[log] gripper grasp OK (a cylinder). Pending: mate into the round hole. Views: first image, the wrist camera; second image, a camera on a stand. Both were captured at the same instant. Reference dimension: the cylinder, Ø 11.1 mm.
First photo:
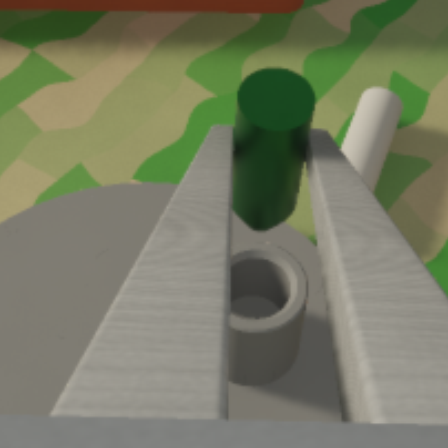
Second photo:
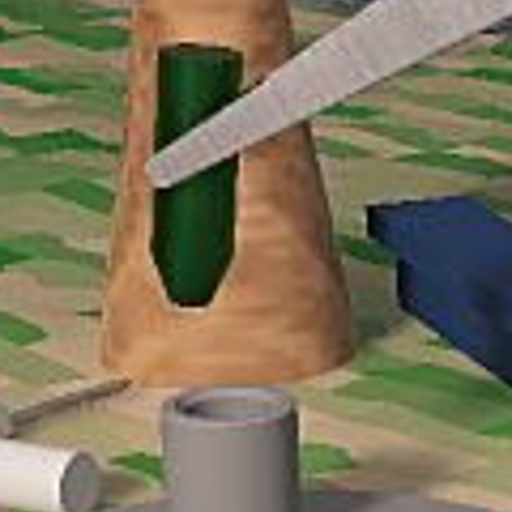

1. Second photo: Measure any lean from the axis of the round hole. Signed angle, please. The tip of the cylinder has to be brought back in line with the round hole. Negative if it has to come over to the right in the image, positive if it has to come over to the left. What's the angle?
-5°

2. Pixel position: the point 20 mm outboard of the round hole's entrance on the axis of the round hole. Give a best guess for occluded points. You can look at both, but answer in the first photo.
(262, 218)

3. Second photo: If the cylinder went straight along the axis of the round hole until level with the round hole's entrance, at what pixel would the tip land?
(195, 401)

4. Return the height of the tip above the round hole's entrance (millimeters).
13.9 mm

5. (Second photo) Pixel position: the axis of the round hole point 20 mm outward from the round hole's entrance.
(220, 258)

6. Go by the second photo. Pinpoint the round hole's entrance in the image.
(228, 402)

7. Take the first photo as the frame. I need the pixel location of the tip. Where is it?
(260, 217)

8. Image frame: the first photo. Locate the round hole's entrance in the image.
(256, 284)

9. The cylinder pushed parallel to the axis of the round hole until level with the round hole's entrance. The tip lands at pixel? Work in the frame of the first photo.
(256, 262)

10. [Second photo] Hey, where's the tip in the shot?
(190, 302)

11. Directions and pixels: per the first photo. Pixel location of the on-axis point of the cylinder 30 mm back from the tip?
(274, 113)

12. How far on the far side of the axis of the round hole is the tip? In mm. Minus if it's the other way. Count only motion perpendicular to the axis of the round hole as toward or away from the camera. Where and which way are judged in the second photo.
1.1

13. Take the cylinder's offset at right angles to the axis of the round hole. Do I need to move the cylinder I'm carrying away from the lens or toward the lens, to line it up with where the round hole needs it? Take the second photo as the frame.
I need to move it toward the lens.
